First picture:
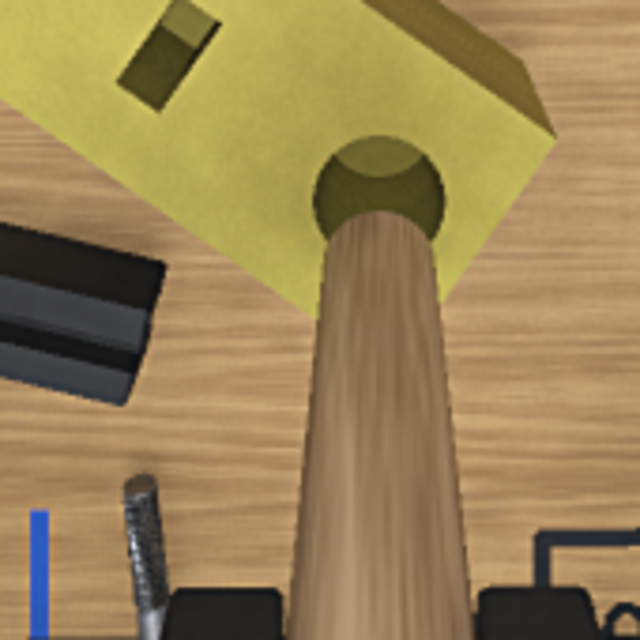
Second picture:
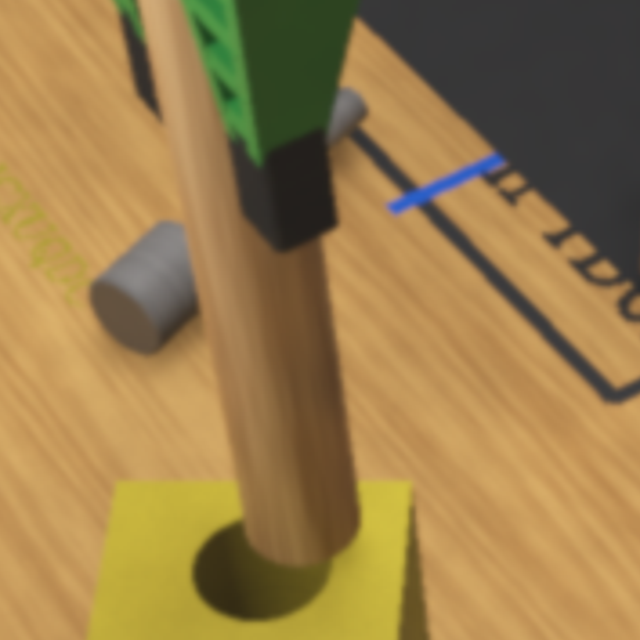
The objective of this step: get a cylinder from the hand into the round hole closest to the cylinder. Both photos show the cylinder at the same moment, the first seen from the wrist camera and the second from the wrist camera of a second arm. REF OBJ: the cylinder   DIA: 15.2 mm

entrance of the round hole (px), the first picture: (379, 201)
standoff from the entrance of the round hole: 4.6 mm
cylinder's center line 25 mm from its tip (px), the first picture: (379, 378)
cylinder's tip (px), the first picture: (379, 267)
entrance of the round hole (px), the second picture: (261, 567)
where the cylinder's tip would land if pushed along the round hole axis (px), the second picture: (307, 544)
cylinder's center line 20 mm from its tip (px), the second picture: (285, 412)
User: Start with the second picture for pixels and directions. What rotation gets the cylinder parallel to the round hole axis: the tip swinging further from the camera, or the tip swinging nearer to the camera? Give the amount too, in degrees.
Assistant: 0°
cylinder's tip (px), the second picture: (303, 521)
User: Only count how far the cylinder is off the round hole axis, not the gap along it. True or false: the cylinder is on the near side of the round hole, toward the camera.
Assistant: False
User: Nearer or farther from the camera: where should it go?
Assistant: nearer
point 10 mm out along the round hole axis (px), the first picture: (379, 235)
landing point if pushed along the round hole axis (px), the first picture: (379, 251)
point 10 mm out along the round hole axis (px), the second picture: (251, 515)
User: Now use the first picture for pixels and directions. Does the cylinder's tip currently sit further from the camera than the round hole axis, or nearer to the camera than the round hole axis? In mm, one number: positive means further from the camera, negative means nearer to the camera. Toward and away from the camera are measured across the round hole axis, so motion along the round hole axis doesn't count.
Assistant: 6.9
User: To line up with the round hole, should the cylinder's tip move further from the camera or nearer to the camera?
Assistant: nearer
